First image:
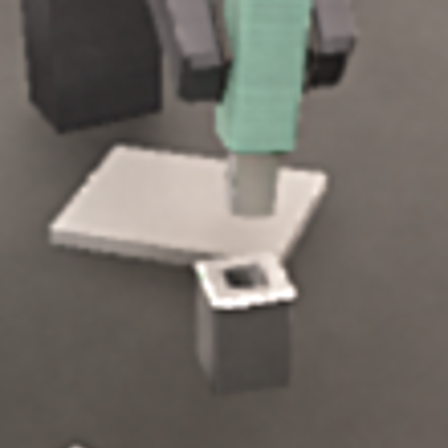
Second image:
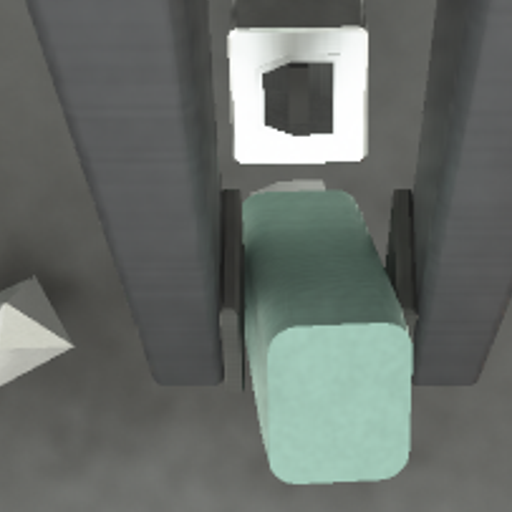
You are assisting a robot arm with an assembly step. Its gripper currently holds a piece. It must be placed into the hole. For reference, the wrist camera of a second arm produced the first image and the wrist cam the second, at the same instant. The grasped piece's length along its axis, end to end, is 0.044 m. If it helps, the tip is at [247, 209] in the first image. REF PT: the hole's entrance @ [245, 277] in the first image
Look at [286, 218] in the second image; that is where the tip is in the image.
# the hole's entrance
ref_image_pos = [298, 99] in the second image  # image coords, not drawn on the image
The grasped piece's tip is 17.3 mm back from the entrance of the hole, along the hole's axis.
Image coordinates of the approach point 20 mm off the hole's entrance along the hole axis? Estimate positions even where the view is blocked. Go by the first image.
[247, 178]

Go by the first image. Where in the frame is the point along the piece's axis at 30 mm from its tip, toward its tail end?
[264, 31]

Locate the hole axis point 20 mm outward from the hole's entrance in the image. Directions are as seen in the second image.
[299, 173]

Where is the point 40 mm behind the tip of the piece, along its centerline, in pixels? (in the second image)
[333, 384]

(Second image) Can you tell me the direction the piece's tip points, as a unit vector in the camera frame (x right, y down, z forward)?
[-0.10, -0.45, 0.89]

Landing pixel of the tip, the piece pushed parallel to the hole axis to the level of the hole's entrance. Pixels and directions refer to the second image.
[287, 150]

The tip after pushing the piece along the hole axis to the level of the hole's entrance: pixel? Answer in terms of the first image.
[245, 295]

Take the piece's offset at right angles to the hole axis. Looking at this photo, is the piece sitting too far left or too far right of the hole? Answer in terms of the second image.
It's sitting too far left.

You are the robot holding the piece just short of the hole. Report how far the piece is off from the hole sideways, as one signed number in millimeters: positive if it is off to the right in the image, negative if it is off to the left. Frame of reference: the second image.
-1.3 mm

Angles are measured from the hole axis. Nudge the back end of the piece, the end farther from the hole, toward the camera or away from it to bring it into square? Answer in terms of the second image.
Away from it

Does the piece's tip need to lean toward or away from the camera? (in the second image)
It needs to lean toward the camera.

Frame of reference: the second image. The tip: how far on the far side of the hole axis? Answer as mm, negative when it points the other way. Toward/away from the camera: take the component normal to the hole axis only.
6.1

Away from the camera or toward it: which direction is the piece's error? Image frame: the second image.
Away from the camera.
